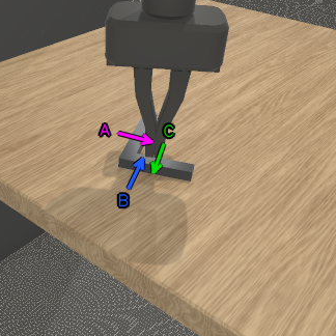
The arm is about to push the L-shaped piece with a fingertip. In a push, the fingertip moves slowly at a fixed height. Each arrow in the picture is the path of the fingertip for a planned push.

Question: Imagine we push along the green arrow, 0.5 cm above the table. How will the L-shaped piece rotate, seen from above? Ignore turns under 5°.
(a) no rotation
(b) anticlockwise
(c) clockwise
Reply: c
